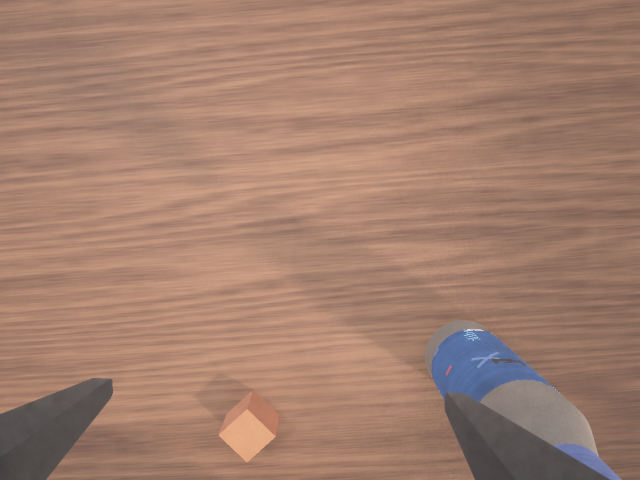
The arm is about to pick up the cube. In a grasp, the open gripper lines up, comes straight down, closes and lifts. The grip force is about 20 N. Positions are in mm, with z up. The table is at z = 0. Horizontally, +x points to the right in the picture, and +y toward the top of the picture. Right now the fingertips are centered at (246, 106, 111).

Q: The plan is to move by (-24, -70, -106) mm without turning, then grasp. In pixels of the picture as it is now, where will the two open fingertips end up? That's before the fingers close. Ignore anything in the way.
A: (166, 415) and (345, 422)

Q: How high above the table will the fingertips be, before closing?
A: 6 mm

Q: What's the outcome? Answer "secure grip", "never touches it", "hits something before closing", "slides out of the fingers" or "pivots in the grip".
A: secure grip
